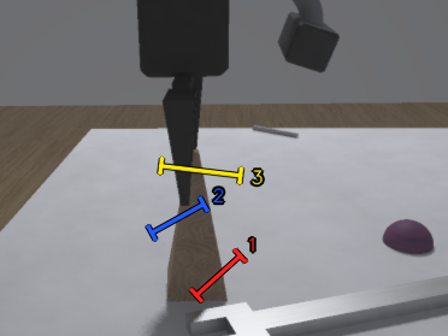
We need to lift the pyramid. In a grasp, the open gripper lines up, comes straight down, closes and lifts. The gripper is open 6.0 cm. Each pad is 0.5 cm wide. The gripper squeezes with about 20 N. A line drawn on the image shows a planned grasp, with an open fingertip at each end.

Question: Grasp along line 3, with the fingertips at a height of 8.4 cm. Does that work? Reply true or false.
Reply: false
